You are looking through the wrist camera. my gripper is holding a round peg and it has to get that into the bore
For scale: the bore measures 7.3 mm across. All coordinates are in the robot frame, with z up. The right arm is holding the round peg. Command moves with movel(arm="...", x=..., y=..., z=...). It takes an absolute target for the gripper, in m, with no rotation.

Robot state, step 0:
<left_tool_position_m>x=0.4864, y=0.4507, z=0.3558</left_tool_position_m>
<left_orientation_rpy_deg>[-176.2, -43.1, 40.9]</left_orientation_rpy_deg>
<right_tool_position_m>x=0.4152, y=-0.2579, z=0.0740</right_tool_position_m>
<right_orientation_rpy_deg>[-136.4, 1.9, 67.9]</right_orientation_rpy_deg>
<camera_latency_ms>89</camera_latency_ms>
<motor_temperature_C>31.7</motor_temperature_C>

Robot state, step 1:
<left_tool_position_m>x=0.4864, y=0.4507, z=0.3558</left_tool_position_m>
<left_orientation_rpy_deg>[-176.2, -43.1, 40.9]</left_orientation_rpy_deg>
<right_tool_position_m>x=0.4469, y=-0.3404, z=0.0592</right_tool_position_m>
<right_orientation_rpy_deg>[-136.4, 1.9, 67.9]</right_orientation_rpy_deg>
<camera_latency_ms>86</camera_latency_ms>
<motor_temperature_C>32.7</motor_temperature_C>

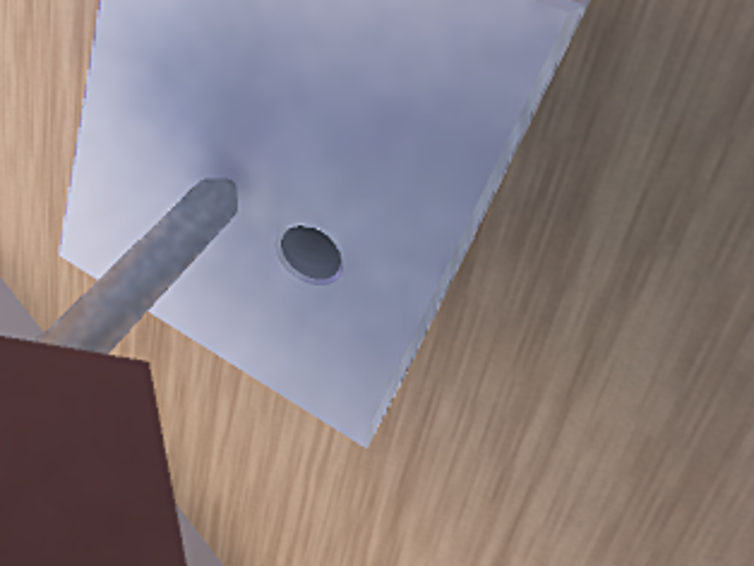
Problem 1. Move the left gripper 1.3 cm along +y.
movel(arm="left", x=0.4864, y=0.4637, z=0.3558)
